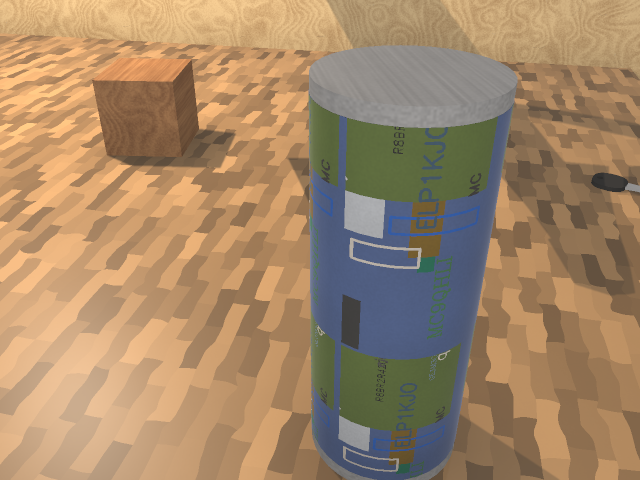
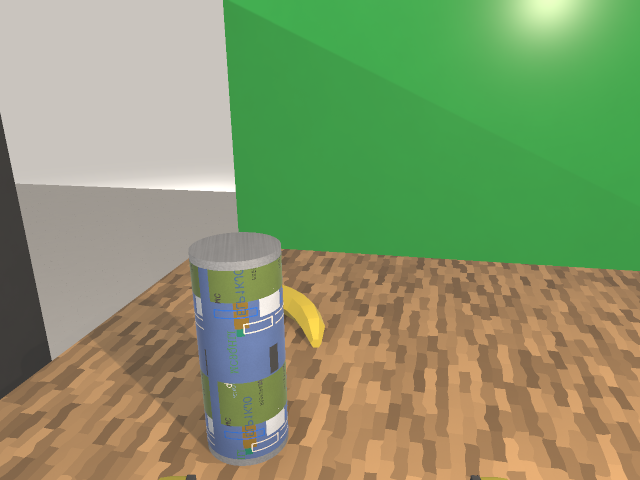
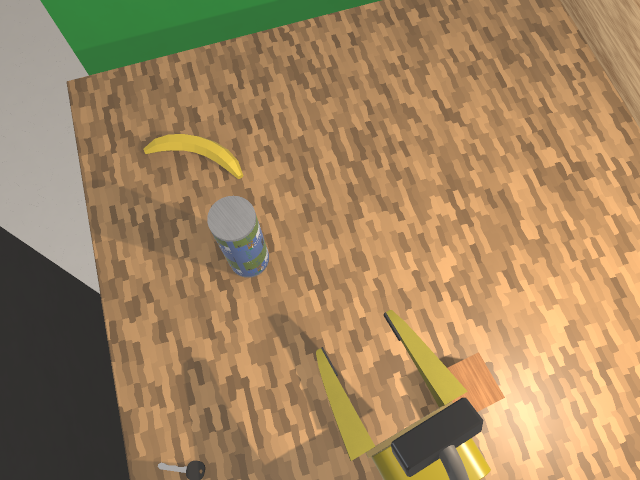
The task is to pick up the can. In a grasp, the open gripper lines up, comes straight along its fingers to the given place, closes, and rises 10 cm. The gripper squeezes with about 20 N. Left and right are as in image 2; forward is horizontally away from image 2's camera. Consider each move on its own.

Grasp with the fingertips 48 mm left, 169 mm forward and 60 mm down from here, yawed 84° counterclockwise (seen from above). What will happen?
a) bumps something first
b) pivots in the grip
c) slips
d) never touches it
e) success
e

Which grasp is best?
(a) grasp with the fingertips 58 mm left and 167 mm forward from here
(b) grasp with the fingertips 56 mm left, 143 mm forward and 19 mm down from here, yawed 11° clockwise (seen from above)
(a)

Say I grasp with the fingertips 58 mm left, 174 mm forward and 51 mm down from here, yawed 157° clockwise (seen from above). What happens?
It's held firmly, and lifts cleanly.

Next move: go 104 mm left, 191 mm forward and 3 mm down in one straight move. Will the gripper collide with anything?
Yes

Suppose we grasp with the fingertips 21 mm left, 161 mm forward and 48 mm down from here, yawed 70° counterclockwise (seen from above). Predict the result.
The fingers miss it, and close on air.

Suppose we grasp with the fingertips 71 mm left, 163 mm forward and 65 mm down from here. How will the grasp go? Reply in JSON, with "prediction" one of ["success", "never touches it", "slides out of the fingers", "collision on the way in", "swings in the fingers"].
{"prediction": "collision on the way in"}
